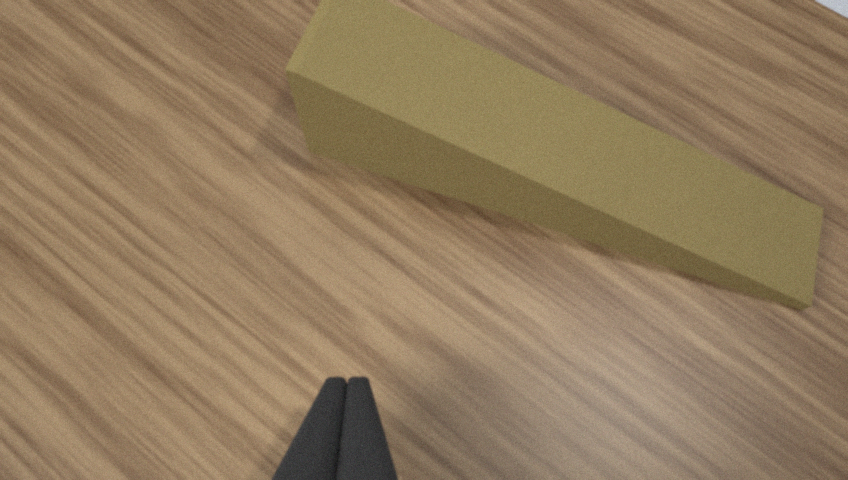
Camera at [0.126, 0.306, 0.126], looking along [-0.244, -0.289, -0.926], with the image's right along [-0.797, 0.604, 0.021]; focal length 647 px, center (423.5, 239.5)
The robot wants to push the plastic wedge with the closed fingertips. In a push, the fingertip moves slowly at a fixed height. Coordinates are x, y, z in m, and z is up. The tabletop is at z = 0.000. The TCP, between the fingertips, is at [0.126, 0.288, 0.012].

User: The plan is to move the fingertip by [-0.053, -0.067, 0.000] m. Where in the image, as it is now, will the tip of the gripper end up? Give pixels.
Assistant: [375, 17]

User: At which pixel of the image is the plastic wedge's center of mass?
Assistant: [500, 138]

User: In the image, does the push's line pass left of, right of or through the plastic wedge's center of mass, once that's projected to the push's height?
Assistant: Left of it

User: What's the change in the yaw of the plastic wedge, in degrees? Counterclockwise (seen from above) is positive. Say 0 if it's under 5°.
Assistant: -33

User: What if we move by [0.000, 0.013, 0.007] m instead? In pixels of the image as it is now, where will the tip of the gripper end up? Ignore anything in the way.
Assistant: [394, 474]

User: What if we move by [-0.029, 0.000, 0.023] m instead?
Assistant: [493, 273]

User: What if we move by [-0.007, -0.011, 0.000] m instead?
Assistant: [349, 335]

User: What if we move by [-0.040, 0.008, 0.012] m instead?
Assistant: [565, 291]

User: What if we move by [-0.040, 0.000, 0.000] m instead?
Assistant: [526, 278]
